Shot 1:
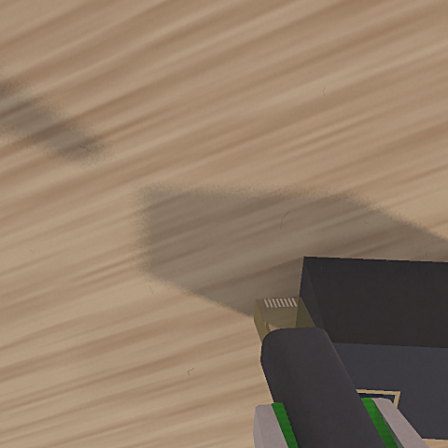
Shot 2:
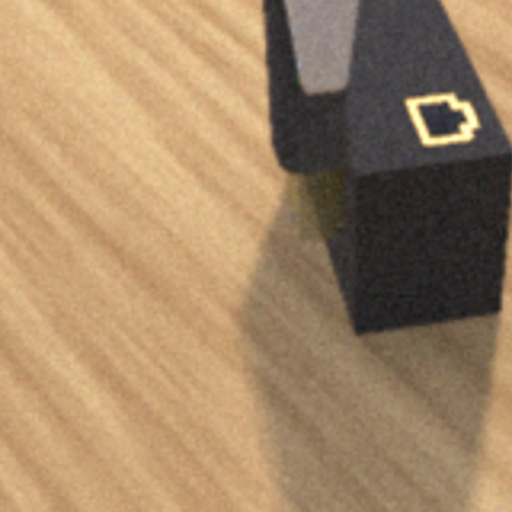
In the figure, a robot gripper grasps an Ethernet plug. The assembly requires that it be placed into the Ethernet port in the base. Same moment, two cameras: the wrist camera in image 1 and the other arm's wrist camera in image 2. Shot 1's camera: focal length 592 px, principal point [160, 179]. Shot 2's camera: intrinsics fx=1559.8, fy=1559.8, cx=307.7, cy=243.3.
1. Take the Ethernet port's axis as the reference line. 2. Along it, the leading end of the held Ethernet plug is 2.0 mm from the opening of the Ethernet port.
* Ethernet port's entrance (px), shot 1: [370, 403]
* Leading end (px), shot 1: [276, 308]
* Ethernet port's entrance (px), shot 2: [439, 119]
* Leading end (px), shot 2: [312, 224]
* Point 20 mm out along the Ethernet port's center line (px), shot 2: [443, 35]
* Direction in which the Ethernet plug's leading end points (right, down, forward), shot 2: [0.04, 0.84, 0.55]
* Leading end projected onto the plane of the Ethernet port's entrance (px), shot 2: [312, 233]
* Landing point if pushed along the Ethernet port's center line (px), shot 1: [276, 303]
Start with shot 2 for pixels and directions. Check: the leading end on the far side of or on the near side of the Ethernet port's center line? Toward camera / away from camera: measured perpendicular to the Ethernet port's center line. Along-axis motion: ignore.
Near side
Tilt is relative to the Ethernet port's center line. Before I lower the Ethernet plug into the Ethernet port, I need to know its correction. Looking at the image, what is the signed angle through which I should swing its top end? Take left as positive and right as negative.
-2°
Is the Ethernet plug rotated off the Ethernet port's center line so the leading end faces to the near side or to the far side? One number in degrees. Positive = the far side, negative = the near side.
-8
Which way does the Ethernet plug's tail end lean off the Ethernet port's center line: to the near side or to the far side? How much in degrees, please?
8° to the far side
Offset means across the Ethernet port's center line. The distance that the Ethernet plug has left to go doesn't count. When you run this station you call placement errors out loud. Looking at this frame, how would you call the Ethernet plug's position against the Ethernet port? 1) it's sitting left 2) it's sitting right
1
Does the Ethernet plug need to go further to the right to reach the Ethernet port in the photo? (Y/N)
Y
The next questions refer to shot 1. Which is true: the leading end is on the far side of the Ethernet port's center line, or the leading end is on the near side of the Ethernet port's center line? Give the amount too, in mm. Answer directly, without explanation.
38.8 mm to the near side
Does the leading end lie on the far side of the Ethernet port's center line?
No
